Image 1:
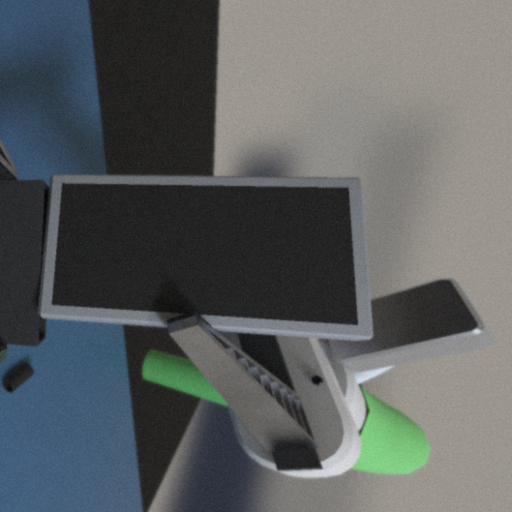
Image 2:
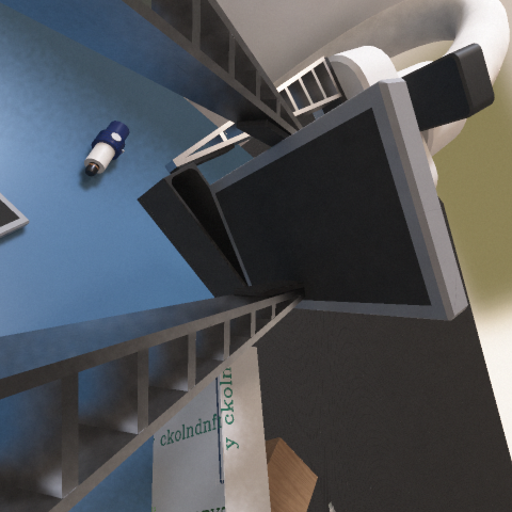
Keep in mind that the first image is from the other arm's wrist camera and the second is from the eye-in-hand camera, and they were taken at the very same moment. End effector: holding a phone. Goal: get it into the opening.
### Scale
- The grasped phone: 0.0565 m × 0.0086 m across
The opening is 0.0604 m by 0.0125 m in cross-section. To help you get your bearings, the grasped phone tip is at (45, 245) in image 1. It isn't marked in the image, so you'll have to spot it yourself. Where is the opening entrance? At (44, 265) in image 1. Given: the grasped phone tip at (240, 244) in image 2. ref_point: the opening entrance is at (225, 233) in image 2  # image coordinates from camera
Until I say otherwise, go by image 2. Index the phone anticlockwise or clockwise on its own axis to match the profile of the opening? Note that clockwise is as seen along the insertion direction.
Anticlockwise
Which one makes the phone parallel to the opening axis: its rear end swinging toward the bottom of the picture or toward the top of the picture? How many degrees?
Up, 1°
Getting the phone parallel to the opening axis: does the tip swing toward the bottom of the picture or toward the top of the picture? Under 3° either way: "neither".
neither
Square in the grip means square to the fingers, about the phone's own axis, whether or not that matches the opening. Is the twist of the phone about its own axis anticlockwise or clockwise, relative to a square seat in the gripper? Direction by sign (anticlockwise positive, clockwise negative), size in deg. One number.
+21
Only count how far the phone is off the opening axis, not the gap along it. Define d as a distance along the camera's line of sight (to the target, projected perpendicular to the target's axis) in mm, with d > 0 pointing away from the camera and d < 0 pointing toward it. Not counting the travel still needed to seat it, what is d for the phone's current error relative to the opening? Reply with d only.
5.0
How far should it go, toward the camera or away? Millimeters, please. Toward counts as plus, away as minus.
+5.0 mm
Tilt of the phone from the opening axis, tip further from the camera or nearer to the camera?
Further
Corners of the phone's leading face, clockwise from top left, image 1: (50, 177), (52, 184), (40, 314), (37, 312)
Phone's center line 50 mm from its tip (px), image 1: (178, 250)
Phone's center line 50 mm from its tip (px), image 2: (297, 232)
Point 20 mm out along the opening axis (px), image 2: (246, 227)
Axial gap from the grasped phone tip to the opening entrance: 0.5 mm
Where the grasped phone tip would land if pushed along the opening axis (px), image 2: (240, 245)
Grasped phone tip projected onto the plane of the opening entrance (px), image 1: (44, 245)
